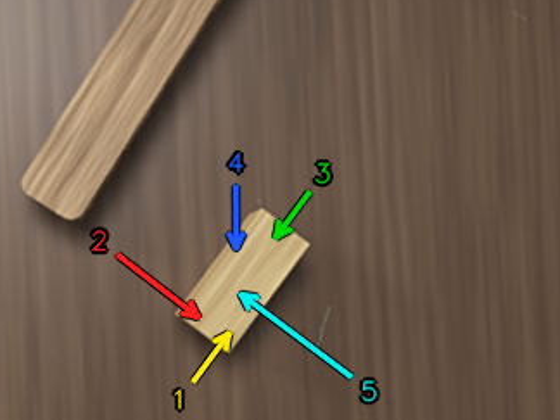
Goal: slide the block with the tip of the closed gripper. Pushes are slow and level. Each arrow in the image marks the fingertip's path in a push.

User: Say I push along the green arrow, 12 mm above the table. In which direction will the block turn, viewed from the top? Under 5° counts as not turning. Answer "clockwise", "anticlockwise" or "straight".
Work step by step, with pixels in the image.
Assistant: The push goes from (308, 193) to (276, 236).
In the image, it goes mostly down.
The center of mass is at (239, 280).
The push's line passes through the center of mass.
Pushing down, through the center of mass, slides it with almost no turn.
Answer: straight
